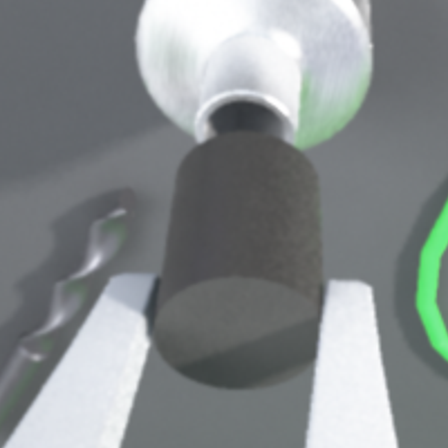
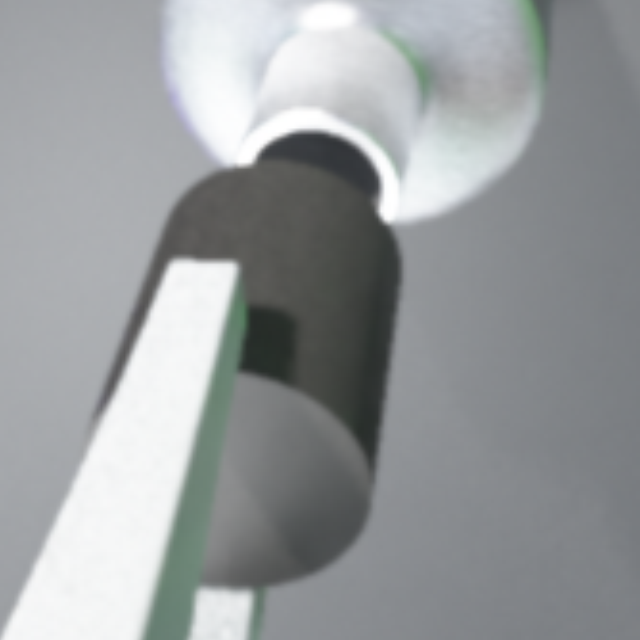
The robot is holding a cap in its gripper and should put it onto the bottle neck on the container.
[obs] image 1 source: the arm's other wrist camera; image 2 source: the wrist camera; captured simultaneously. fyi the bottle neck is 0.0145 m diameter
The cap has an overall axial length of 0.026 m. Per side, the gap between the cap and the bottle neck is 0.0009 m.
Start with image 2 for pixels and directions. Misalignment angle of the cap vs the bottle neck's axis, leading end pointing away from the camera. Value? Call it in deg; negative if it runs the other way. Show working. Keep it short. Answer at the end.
Leading end at [282, 263]
20 mm back along its center line: [242, 423]
If it were straight, that would be at [231, 430]
The difference has a component of 9.7 px toward the camera
At about 10.68 px/mm, that's 9.7 / 10.68 = 0.9 mm
Its tail end leans asin(0.9 / 20) = 3° that way, so its leading end points away from the camera
Answer: 3
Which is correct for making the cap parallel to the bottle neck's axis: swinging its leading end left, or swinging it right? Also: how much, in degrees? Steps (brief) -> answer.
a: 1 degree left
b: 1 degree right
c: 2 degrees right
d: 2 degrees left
Leading end at [282, 263]
20 mm back along its center line: [242, 423]
If it were straight, that would be at [231, 430]
The difference has a component of 9.1 px right
At about 14.87 px/mm, that's 9.1 / 14.87 = 0.6 mm
Its tail end leans asin(0.6 / 20) = 2° that way, so its leading end points left
Answer: c
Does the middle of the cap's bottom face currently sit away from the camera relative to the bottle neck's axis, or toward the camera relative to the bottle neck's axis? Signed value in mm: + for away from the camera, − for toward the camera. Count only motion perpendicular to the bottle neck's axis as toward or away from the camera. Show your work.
Image 2: leading end at [282, 263], bottle neck at [316, 187]
Image 1: leading end at [248, 188], bottle neck at [245, 135]
Let g be the gap along the axis, d the offset away from image 2's camera, and s the offset to the right in image 2
s ≈ -0.8 mm
In image 2 it looks 6.4 mm out along the axis: 0.56 g + 0.83 d = 6.4
In image 1 it looks 1.3 mm across the axis (right is positive): -1.0 d - 0.08 s = 1.3
Solving: g = 13.3 mm, d = -1.2 mm
Answer: -1.2
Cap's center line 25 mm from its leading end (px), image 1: [241, 327]
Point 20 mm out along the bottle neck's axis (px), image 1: [234, 222]
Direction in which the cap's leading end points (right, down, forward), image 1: [-0.11, -0.68, 0.72]
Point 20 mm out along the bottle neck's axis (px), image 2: [274, 329]
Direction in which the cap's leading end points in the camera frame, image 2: [0.00, -0.60, 0.80]
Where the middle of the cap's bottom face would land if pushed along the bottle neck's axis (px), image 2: [310, 173]
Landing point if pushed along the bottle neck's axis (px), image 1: [255, 132]
